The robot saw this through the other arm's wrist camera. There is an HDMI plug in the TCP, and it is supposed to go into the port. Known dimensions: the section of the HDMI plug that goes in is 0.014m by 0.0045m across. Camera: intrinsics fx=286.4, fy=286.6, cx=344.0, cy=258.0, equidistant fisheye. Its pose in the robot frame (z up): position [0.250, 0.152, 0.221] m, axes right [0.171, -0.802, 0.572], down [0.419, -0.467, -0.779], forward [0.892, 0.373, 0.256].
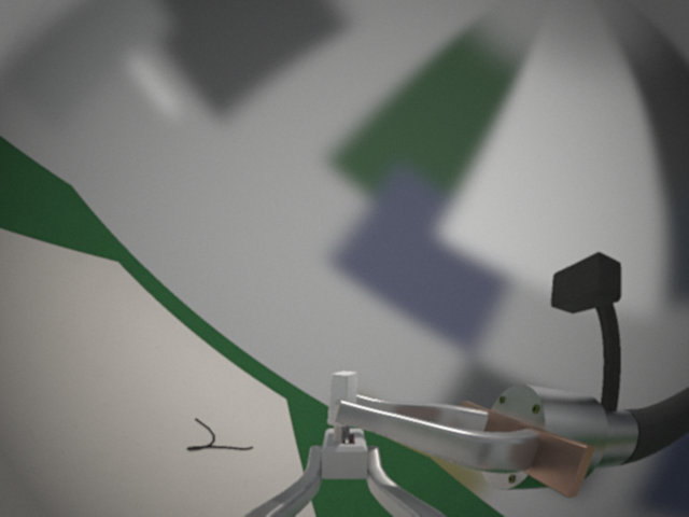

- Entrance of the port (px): (346, 438)
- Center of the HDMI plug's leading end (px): (340, 438)
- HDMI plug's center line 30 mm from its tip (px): (344, 378)
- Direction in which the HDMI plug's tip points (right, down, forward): [-0.06, 0.96, -0.29]
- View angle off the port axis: 71°
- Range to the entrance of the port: 14.5 cm
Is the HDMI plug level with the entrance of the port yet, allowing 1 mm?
Yes
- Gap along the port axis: 0.4 mm
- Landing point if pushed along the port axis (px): (340, 439)
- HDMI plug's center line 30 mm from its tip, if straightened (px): (340, 378)
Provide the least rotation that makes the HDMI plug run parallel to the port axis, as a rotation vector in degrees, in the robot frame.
[-3, -1, 0]
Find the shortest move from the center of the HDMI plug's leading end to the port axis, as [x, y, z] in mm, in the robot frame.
[1.2, -2.0, 1.6]
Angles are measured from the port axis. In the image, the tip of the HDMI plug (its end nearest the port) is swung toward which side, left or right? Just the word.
left
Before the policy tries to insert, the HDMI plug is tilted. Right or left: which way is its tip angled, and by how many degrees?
Left, 4 degrees
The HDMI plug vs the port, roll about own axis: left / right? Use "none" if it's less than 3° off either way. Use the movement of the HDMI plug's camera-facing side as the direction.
Left
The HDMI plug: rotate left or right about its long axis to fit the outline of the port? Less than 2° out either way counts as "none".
Right
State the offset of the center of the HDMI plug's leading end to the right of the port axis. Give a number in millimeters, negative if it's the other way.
-2.7
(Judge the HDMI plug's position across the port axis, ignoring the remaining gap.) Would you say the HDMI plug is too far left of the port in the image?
Yes
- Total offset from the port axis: 2.8 mm
